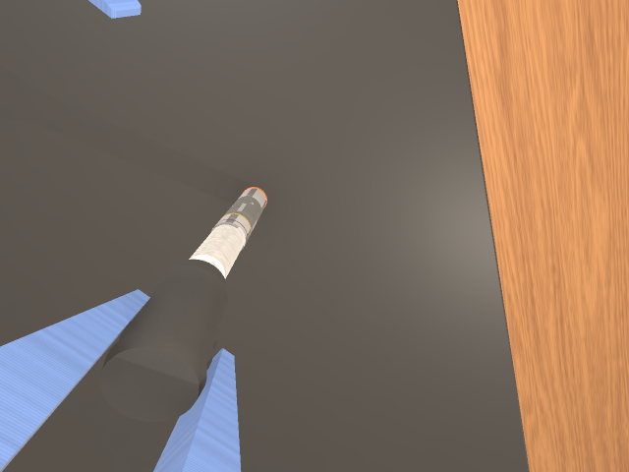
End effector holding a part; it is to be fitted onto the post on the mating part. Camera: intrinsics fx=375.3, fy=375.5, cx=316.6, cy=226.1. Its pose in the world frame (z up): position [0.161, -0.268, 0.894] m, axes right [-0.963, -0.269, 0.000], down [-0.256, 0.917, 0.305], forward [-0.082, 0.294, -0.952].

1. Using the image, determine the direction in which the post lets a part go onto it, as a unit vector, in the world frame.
[0.00, 0.00, -1.00]
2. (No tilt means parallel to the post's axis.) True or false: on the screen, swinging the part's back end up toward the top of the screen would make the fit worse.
False
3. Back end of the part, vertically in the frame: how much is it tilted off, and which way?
3°, down
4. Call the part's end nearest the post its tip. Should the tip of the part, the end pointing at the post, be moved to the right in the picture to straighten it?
Yes
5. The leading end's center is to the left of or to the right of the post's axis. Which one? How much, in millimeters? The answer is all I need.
0.0 mm
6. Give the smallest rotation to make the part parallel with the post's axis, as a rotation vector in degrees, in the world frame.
[2, 5, 0]
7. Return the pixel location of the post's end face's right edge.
[220, 275]
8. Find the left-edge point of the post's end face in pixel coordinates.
[185, 275]
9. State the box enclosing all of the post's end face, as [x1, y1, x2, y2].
[185, 259, 220, 290]
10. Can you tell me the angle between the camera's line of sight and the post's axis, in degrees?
30°
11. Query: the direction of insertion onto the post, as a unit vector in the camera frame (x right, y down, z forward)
[0.00, -0.31, 0.95]
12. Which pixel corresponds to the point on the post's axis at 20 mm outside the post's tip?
[187, 299]
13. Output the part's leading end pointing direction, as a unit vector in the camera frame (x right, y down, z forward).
[-0.07, -0.36, 0.93]
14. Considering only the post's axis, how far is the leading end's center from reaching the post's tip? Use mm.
10.1 mm
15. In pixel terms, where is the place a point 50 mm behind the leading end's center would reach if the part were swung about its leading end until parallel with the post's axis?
[136, 374]
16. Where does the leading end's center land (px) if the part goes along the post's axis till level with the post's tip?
[203, 275]
